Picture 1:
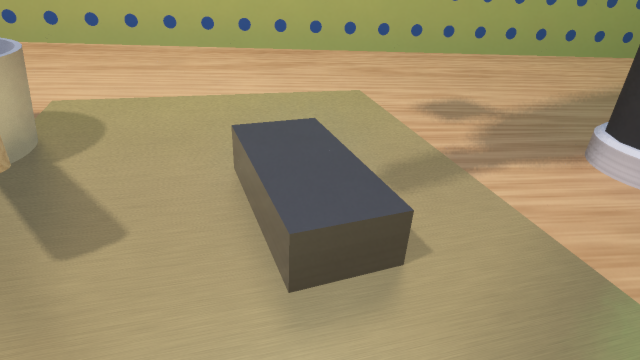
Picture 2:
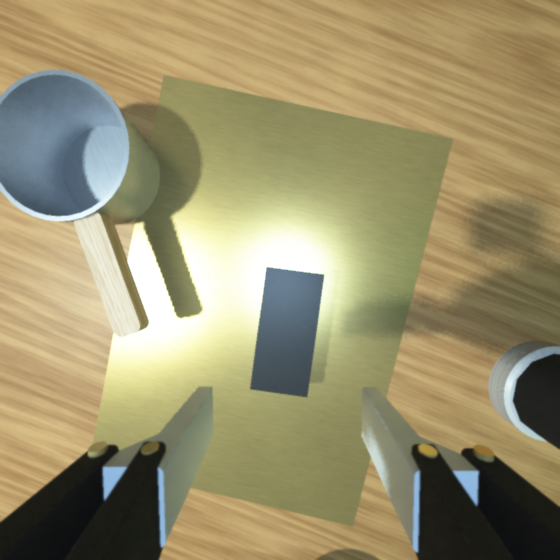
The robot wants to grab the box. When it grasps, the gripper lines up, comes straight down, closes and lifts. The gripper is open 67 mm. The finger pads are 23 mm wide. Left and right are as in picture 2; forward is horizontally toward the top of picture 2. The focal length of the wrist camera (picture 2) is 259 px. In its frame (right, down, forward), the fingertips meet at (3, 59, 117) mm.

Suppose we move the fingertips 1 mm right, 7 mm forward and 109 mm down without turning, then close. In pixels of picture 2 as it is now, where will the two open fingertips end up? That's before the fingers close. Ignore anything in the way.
(249, 333) and (326, 333)

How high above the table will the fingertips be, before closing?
32 mm

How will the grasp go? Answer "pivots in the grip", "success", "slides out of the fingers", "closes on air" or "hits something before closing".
closes on air

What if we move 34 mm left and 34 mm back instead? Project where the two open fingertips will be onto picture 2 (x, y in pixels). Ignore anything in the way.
(141, 481) and (286, 483)

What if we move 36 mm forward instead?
(211, 333) and (363, 333)

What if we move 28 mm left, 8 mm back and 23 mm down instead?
(173, 401) and (296, 402)

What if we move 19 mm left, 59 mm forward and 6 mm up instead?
(163, 282) and (323, 281)

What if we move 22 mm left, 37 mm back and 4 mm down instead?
(170, 479) and (310, 481)

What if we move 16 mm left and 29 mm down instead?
(199, 382) and (318, 382)

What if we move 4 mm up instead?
(210, 415) and (364, 416)

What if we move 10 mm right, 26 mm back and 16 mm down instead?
(240, 444) and (371, 445)
